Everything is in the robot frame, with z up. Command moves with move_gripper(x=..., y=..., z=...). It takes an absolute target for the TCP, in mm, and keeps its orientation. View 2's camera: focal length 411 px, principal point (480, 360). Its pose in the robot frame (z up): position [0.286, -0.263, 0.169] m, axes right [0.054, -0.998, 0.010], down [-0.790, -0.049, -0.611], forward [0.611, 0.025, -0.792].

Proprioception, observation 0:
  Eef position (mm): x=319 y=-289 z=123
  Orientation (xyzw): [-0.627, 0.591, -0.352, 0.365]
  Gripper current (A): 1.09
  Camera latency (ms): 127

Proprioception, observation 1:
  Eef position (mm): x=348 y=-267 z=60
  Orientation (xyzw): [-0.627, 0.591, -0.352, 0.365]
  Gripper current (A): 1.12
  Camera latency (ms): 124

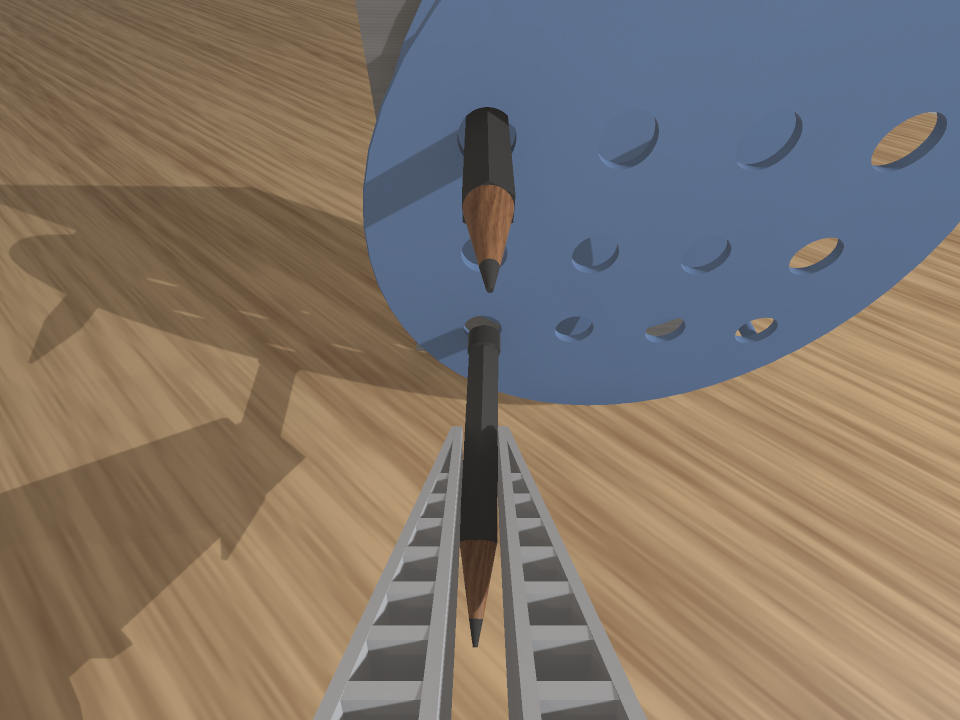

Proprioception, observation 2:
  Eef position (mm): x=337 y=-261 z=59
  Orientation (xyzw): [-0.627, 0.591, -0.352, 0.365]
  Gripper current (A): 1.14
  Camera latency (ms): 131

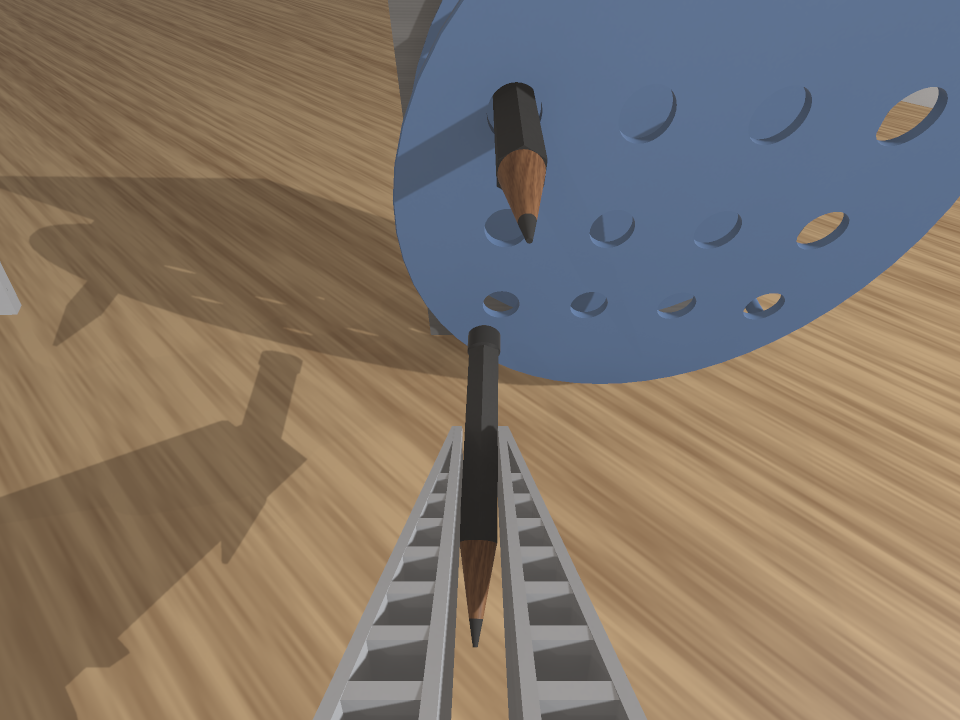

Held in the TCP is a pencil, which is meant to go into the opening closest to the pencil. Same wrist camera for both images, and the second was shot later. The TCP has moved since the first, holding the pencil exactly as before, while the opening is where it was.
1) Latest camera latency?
131 ms
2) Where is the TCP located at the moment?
x=337 y=-261 z=59
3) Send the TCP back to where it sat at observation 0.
move_gripper(x=319, y=-289, z=123)
